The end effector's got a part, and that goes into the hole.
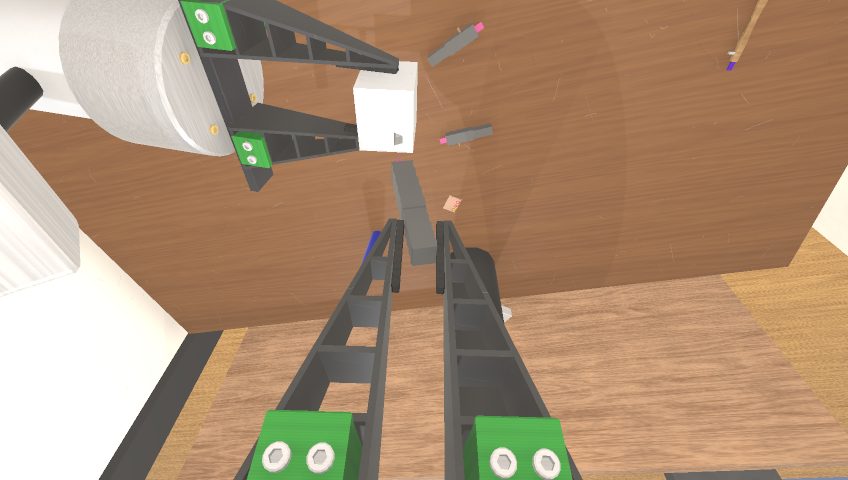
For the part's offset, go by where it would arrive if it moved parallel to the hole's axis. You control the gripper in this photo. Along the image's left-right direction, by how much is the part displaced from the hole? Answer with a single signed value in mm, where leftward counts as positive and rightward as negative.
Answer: -2.2 mm

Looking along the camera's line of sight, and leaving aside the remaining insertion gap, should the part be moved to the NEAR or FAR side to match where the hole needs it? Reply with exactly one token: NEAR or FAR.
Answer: NEAR

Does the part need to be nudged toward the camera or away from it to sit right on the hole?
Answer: Toward it

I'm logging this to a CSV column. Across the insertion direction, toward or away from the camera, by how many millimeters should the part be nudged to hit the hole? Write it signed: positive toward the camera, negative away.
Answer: 3.6

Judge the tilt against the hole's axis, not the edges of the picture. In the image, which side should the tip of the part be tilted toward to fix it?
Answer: Right

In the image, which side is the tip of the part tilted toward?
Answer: Left
